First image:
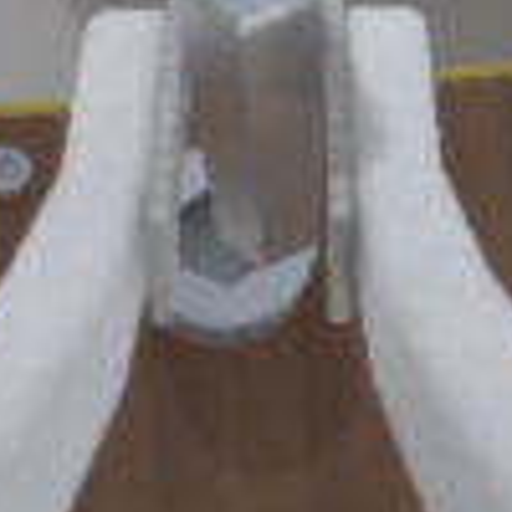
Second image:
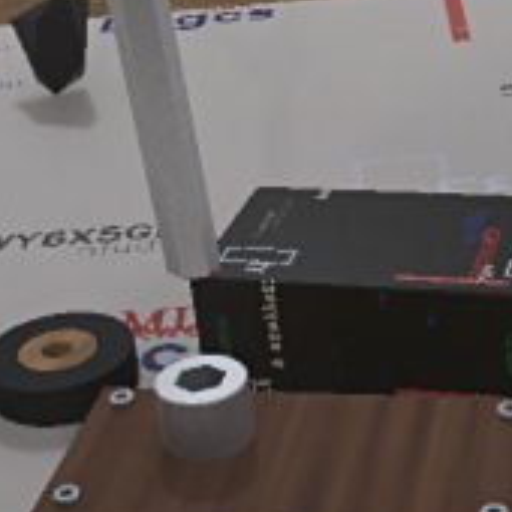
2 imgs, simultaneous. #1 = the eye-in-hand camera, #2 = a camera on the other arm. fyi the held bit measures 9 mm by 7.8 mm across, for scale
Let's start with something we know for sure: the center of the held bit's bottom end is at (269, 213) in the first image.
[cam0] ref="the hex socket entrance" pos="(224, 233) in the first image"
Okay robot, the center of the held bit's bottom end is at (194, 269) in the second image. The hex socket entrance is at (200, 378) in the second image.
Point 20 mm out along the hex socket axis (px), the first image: (230, 191)
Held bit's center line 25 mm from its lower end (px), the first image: (264, 150)
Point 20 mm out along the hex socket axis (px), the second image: (184, 277)
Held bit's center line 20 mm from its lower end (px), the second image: (171, 157)
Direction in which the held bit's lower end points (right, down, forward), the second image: [0.14, 0.85, 0.50]
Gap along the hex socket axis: 23.0 mm
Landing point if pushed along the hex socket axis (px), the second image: (212, 386)
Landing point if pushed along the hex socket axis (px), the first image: (259, 260)

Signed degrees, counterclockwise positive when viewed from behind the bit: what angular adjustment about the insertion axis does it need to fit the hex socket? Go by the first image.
+10

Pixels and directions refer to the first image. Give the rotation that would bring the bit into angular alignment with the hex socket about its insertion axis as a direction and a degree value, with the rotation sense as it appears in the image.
anticlockwise 10 deg

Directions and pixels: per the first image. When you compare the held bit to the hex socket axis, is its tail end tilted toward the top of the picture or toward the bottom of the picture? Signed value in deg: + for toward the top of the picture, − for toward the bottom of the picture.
0

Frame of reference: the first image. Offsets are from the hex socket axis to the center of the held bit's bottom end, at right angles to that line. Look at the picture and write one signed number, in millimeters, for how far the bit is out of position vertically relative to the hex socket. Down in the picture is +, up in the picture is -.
+2.3 mm

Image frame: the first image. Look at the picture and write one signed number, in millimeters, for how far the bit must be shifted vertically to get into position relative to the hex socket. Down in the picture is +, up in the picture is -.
-2.3 mm

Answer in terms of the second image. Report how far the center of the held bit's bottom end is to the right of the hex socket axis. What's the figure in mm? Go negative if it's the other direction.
+1.9

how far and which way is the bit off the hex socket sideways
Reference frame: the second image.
1.9 mm right
